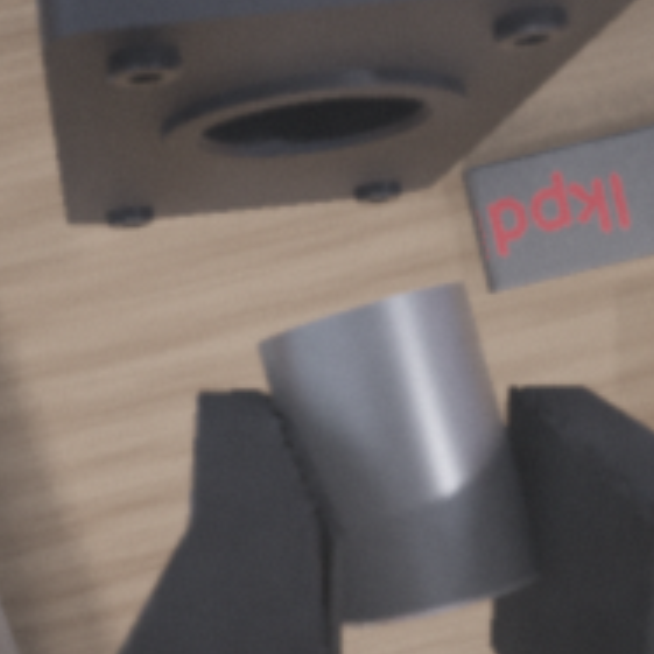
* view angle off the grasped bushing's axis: 86.3 degrees
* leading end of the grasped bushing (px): (359, 314)

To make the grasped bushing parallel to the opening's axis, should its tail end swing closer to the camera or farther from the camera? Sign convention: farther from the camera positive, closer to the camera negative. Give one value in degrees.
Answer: -1.5
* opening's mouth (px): (313, 128)

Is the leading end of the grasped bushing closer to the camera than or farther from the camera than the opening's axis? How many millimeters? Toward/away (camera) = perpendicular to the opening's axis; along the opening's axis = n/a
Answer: closer, 4.5 mm

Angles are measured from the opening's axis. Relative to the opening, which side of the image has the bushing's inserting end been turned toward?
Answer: Left

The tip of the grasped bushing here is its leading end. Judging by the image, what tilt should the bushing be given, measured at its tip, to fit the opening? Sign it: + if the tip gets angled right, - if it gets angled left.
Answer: 9.8°
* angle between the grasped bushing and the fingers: 72.7 degrees
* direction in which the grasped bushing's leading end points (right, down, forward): [-0.28, -0.96, -0.03]
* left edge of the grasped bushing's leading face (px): (256, 344)
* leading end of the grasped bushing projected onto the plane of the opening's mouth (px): (338, 109)
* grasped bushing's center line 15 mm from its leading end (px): (423, 541)
